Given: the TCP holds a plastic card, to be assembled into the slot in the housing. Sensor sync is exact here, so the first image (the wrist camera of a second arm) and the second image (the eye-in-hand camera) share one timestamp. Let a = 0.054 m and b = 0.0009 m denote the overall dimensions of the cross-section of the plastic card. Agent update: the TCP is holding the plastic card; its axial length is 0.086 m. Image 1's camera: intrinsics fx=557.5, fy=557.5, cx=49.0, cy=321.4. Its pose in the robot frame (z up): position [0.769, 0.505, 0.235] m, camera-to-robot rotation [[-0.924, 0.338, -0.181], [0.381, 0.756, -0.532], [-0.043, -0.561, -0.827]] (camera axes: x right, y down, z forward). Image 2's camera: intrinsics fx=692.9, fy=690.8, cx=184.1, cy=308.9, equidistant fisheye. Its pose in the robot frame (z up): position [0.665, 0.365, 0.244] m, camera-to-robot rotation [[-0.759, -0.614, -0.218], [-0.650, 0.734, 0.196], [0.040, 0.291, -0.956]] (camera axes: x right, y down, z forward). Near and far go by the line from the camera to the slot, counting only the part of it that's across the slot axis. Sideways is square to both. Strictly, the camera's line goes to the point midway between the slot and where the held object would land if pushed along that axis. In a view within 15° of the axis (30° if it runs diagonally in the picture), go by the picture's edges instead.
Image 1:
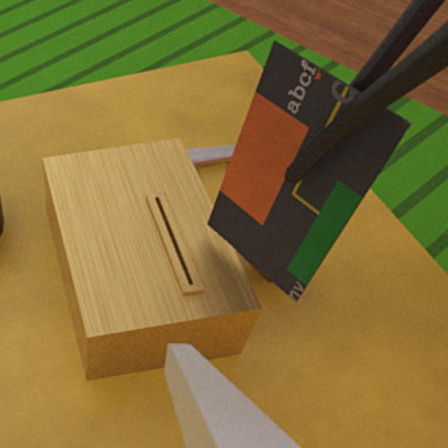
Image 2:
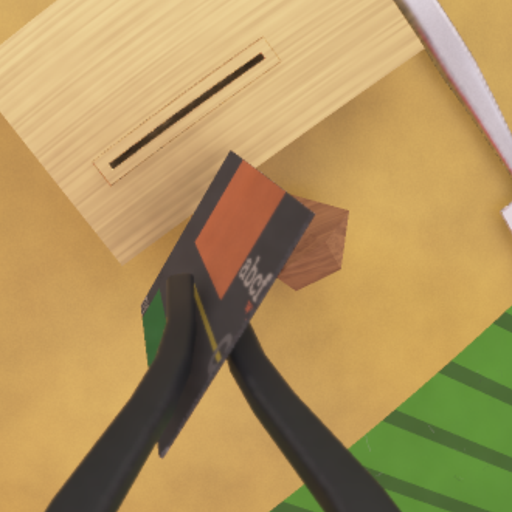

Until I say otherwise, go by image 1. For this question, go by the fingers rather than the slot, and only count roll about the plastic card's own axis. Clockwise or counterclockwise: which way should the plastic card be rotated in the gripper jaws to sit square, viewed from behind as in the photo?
Counterclockwise
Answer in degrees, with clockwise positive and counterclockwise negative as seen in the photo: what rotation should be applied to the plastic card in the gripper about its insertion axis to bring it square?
-31°
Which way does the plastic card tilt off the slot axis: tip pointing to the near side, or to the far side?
Near side
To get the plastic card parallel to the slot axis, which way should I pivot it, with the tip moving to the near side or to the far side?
Far side
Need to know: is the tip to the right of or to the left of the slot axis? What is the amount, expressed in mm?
35.0 mm right
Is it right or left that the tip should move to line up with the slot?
Left
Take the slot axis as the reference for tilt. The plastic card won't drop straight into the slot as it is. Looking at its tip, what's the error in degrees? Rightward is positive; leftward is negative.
-4°
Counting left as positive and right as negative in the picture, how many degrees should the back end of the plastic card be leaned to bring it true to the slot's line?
4°
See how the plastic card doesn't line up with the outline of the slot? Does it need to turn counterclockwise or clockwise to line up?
clockwise
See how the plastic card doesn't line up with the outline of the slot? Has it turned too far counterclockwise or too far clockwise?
counterclockwise
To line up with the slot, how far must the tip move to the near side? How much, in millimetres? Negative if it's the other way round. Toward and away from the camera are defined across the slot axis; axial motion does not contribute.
-4.1
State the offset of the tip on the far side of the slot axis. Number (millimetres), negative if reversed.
-4.1
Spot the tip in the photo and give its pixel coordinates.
[249, 261]
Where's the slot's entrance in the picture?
[173, 238]
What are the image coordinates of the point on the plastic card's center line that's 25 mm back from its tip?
[269, 219]
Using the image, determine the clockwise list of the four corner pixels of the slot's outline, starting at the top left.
[155, 198], [159, 197], [193, 283], [189, 284]
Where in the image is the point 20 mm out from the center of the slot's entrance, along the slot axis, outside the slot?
[179, 206]
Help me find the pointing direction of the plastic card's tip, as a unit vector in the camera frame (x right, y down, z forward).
[-0.03, 0.58, 0.81]
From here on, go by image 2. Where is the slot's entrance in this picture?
[186, 110]
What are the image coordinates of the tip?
[185, 229]
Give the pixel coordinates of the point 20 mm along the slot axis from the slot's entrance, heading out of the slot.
[189, 110]
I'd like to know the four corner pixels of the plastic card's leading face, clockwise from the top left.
[227, 153], [230, 155], [145, 302], [142, 301]
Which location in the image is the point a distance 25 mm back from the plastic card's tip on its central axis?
[195, 252]
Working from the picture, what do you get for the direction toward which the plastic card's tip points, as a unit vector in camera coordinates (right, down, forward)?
[-0.10, -0.34, 0.93]
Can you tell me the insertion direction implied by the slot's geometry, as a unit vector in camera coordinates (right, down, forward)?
[-0.04, -0.29, 0.96]
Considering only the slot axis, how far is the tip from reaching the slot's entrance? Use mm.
1.5 mm
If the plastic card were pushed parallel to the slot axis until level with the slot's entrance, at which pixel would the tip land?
[185, 228]
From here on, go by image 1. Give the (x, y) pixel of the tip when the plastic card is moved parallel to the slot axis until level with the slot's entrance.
[248, 263]
